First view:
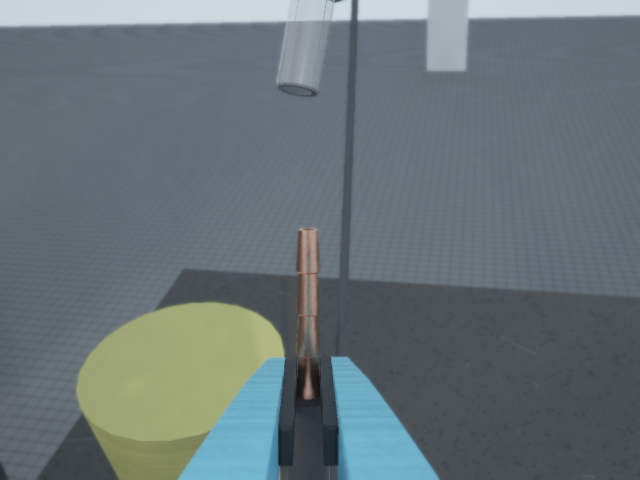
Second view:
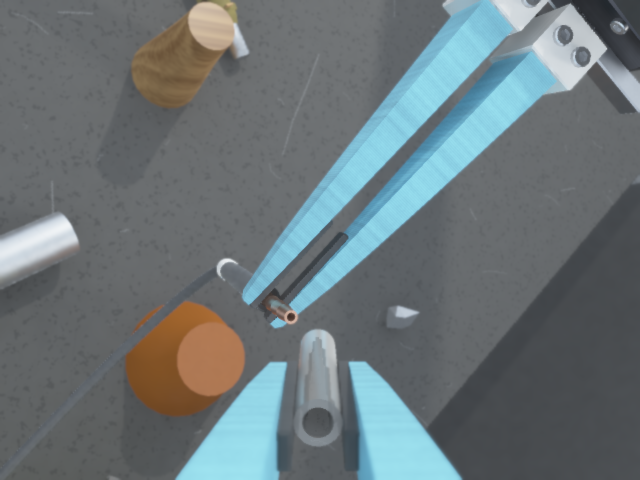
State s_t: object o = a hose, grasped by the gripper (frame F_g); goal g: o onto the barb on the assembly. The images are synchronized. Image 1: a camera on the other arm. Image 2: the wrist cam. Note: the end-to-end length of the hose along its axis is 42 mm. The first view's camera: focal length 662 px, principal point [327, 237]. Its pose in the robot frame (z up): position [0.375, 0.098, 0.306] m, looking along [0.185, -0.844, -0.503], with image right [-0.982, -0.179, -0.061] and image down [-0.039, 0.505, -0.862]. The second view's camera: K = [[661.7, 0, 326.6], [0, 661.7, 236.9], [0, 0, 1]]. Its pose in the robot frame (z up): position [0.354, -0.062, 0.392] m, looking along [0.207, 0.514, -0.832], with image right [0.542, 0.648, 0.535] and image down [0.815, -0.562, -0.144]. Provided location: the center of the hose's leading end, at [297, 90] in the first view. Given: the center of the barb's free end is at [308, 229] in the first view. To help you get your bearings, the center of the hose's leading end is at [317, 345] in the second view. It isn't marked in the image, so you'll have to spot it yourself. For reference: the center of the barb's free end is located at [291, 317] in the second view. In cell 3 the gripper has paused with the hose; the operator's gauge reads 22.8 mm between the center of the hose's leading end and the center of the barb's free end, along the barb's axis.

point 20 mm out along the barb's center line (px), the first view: [308, 108]
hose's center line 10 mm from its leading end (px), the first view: [307, 31]
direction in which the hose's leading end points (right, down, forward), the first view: [-0.16, 0.99, -0.04]
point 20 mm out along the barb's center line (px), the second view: [312, 333]
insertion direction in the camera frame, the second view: [-0.28, -0.06, 0.96]
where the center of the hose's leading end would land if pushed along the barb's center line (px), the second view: [292, 325]
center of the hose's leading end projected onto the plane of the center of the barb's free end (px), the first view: [298, 228]
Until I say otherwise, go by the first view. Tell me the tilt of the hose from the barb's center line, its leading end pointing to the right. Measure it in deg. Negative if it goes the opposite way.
-10
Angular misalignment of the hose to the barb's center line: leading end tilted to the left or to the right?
left
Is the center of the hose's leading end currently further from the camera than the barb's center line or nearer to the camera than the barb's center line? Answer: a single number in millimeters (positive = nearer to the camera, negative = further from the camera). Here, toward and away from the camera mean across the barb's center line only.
-1.3
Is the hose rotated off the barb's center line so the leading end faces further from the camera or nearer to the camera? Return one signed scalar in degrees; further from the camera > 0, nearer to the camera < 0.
-12
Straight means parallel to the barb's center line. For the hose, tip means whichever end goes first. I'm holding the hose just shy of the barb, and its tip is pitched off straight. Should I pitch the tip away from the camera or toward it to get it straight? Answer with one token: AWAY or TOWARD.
AWAY
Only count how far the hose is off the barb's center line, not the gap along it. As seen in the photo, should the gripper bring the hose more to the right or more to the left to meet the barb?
It should bring it more to the right.
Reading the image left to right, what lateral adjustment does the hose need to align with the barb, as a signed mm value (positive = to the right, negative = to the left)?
+1.7 mm
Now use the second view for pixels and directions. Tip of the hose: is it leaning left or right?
Right.
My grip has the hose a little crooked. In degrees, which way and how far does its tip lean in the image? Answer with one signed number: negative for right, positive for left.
-15°
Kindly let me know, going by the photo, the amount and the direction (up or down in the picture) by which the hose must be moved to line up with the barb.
Up, 2.1 mm
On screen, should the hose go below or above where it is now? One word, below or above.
above
